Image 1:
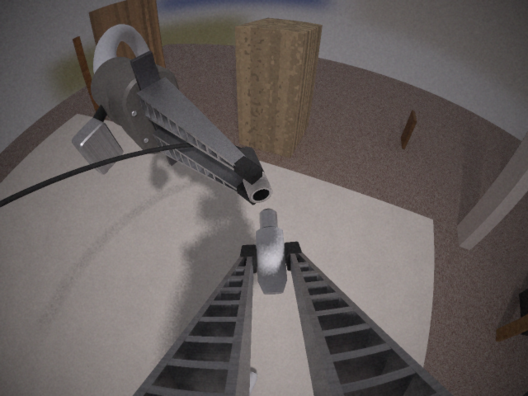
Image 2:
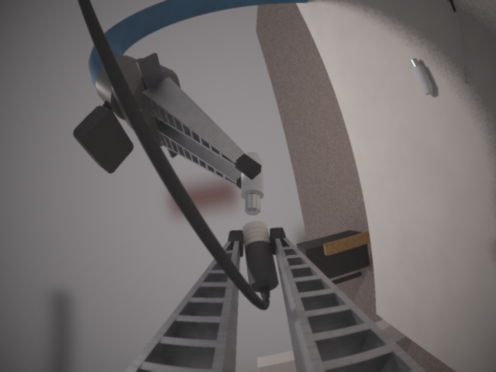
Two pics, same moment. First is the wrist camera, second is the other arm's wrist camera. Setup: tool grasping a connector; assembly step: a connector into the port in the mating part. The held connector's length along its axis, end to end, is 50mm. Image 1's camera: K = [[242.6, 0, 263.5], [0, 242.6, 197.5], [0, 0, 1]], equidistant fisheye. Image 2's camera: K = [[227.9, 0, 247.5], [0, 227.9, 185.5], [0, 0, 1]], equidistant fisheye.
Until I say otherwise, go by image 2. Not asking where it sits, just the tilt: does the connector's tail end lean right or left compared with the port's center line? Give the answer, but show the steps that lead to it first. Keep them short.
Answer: Tip at (252, 213)
50 mm back along its center line: (252, 156)
If it were straight, that would be at (245, 168)
The difference has a component of 8.7 px right
At about 1.22 px/mm, that's 8.7 / 1.22 = 7.1 mm
Its tail end leans asin(7.1 / 50) = 8° that way, so its tip points left
Answer: right
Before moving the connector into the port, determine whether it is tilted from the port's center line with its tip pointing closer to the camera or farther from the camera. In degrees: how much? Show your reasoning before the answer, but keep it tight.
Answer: Tip at (252, 213)
50 mm back along its center line: (252, 156)
If it were straight, that would be at (245, 168)
The difference has a component of 12.4 px closer to the camera
At about 0.97 px/mm, that's 12.4 / 0.97 = 12.8 mm
Its tail end leans asin(12.8 / 50) = 15° that way, so its tip points farther from the camera
Answer: 15 degrees farther
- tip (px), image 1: (267, 211)
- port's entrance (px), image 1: (261, 195)
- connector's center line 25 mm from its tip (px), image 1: (270, 249)
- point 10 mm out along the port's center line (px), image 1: (266, 206)
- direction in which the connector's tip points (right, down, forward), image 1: [-0.05, -0.87, 0.49]
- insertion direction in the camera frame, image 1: [-0.32, -0.75, 0.57]
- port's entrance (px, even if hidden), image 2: (254, 228)
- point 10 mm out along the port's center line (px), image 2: (252, 216)
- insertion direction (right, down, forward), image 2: [0.11, 0.67, -0.74]
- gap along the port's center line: 13.4 mm
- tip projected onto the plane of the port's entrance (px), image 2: (254, 228)
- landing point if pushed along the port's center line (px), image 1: (261, 195)
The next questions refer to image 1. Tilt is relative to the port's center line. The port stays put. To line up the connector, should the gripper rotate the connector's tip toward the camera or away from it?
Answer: Rotate the tip 4° away from the camera.
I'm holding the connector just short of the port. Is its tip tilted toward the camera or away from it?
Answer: Toward the camera.
